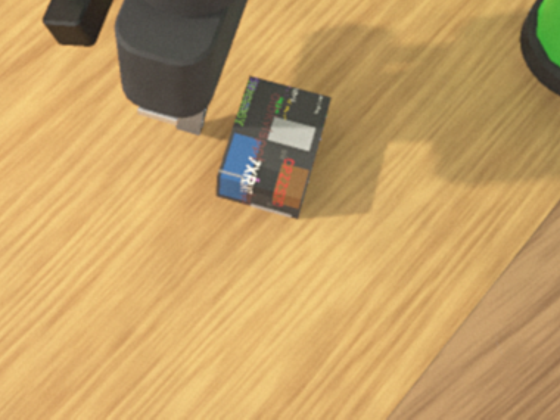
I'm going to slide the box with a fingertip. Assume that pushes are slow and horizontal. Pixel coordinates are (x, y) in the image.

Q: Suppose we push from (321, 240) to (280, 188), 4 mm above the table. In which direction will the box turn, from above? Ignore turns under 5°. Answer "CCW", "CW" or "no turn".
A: CW
